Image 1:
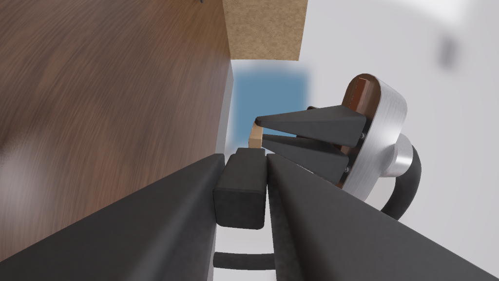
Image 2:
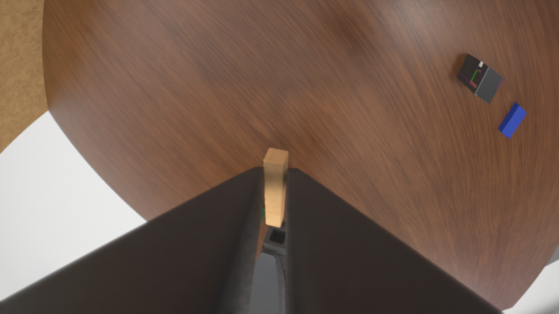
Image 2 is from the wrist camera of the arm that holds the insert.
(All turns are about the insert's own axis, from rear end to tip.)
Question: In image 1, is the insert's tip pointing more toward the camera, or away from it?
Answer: toward
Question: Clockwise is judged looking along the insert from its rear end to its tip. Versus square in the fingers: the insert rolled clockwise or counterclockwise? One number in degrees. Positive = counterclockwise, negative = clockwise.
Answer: -13
